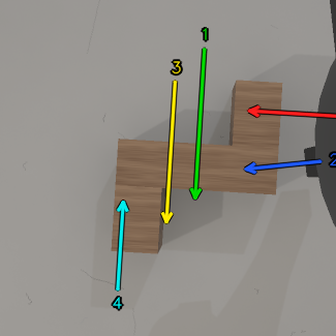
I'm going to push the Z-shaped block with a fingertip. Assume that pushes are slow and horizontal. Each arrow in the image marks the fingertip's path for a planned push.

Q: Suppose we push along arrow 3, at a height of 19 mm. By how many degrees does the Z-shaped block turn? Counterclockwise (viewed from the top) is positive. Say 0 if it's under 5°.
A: 39
